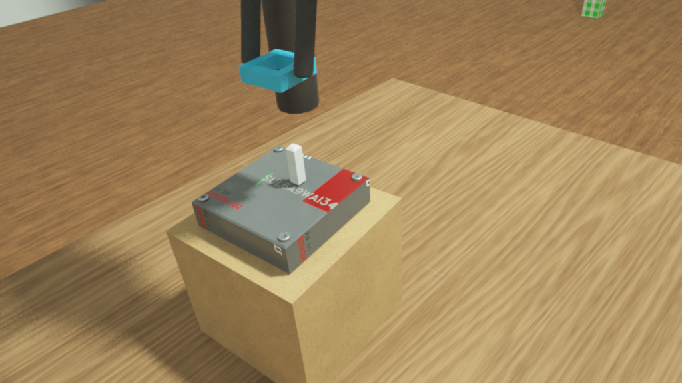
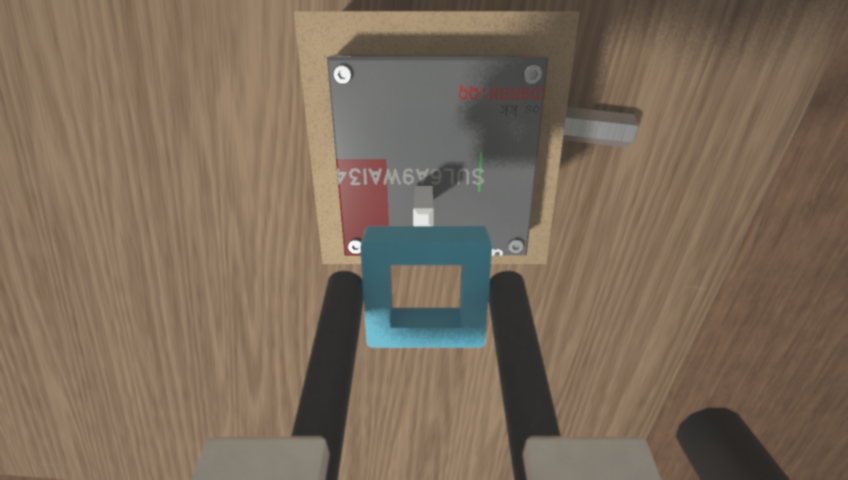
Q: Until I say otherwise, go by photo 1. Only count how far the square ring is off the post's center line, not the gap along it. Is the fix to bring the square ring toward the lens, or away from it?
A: Away from the lens, 0.9 mm.
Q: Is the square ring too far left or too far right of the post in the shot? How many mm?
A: Left, 2.1 mm
